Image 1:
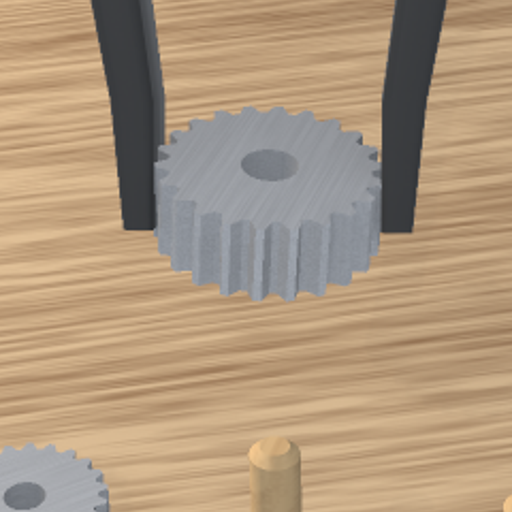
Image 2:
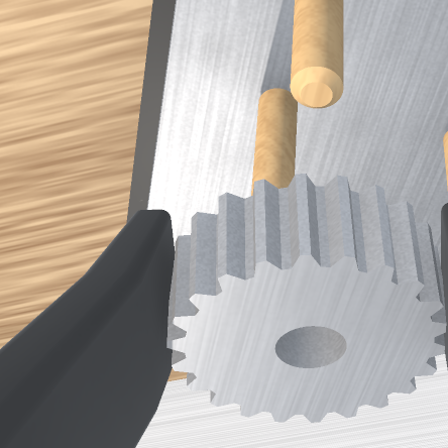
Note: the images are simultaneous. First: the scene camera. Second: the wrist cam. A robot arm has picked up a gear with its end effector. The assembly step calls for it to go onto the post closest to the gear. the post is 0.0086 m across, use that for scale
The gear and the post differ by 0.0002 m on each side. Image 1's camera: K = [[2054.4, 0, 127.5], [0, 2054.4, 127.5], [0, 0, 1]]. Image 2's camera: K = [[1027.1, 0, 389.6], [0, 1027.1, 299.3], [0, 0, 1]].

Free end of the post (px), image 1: [274, 445]
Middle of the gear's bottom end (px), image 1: [266, 234]
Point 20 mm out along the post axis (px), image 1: [271, 348]
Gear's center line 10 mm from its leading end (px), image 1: [269, 181]
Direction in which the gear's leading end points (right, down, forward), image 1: [-0.01, 0.85, 0.52]
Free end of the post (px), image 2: [316, 94]
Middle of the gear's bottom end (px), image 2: [306, 269]
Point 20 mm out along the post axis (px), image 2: [314, 181]
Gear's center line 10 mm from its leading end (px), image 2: [309, 328]
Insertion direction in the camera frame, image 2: [-0.03, -0.77, 0.64]
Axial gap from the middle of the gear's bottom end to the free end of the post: 40 mm
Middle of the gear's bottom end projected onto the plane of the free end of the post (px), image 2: [312, 79]
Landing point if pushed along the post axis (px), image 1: [272, 434]

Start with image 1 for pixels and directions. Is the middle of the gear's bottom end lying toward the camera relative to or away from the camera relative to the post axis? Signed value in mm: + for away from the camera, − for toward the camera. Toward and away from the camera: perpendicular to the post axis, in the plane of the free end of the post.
+3

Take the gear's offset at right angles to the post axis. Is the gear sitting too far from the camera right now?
Yes

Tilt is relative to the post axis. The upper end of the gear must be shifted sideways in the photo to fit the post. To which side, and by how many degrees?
Left, 4°

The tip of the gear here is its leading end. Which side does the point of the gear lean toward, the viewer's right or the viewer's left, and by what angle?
The viewer's left, 4°

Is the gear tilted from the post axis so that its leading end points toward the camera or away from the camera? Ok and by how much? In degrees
Away, 1°

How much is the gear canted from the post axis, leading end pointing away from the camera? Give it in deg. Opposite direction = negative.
+1
